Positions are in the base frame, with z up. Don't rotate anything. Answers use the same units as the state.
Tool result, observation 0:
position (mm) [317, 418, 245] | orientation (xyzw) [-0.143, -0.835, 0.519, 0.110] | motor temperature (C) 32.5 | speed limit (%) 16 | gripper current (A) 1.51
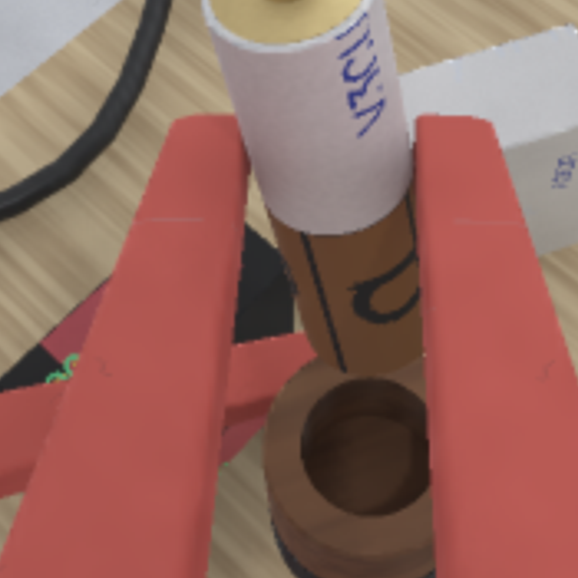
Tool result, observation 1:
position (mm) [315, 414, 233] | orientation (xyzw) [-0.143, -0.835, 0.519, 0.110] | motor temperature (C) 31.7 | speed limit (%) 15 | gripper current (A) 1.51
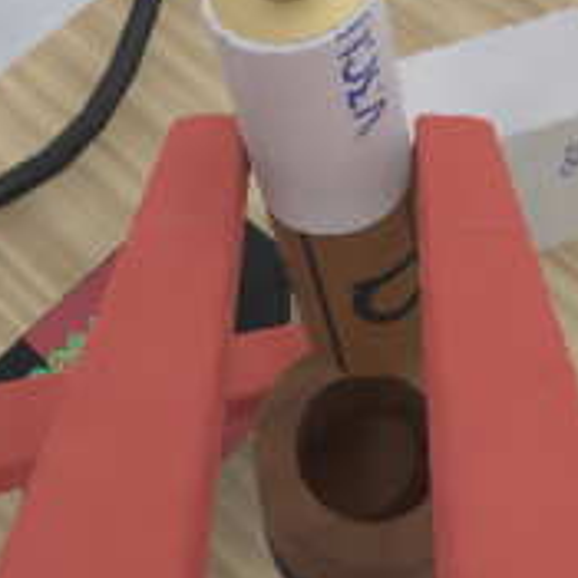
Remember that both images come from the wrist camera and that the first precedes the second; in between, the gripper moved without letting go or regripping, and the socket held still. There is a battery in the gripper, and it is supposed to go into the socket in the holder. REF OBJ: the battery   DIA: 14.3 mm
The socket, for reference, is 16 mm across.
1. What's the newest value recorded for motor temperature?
31.7 C
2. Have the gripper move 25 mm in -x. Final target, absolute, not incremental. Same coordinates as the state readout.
[290, 414, 233]
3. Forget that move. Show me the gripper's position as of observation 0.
[317, 418, 245]
